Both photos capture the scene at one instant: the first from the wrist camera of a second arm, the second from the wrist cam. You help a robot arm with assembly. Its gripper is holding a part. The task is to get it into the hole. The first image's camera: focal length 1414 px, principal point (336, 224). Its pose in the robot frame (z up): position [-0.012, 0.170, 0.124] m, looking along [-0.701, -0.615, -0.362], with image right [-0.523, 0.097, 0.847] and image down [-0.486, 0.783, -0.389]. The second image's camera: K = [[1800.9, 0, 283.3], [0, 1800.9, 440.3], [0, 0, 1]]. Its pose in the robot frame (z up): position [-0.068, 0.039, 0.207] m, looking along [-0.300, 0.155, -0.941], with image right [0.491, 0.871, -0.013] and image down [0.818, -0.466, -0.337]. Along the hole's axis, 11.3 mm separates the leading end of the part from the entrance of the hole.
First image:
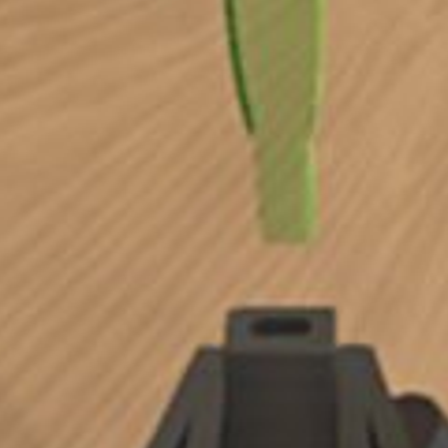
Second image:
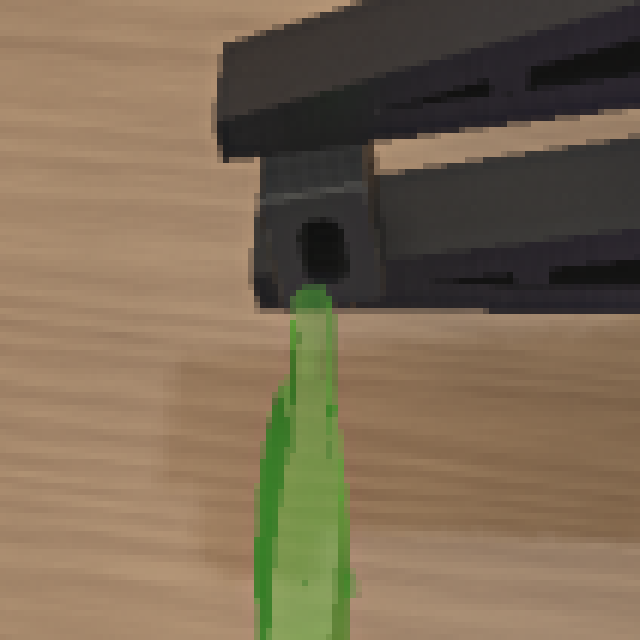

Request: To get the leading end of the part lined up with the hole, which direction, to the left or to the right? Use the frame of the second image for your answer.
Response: right
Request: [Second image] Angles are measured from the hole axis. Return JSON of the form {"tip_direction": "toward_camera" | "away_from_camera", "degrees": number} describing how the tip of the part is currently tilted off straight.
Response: {"tip_direction": "toward_camera", "degrees": 1.8}
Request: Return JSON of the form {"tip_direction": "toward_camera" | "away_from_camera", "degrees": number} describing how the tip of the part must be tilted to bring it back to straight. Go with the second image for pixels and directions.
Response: {"tip_direction": "away_from_camera", "degrees": 1.8}
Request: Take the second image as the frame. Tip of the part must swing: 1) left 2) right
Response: 1
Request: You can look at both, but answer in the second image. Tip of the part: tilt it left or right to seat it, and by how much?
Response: Left by 2.1°
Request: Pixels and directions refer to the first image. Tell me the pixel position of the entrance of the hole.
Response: (280, 326)
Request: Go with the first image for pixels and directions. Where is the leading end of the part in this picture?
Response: (288, 238)
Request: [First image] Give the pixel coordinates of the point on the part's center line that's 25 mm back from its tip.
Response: (276, 28)
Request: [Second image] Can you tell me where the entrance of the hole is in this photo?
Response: (323, 252)
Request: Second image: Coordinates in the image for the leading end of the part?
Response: (314, 314)
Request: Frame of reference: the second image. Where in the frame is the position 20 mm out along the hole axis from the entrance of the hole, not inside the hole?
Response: (327, 384)
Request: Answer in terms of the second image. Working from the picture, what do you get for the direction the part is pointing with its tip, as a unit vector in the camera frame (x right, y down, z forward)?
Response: [0.04, -0.67, 0.74]
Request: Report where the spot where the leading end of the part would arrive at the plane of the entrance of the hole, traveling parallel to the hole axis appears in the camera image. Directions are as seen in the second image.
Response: (312, 242)
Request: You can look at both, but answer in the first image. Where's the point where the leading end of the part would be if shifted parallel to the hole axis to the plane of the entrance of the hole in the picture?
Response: (291, 323)
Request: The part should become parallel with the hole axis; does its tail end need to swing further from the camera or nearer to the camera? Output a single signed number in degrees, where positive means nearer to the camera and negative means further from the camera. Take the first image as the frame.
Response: 2.4
